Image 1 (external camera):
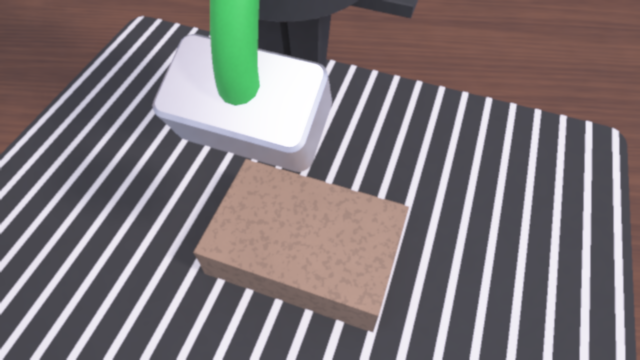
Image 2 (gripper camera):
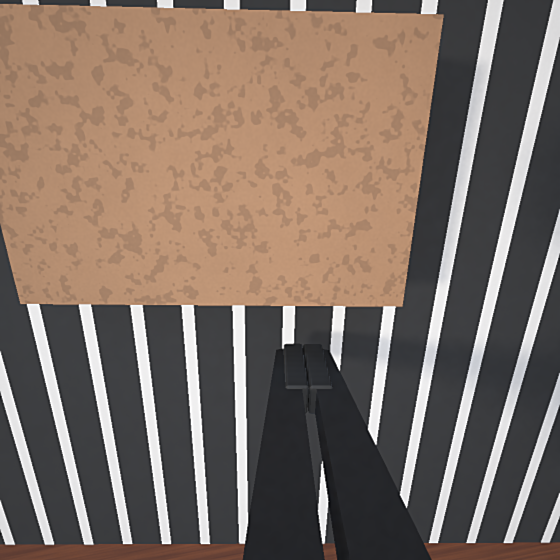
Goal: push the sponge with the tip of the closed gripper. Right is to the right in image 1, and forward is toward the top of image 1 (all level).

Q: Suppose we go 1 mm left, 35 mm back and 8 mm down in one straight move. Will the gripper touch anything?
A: Yes
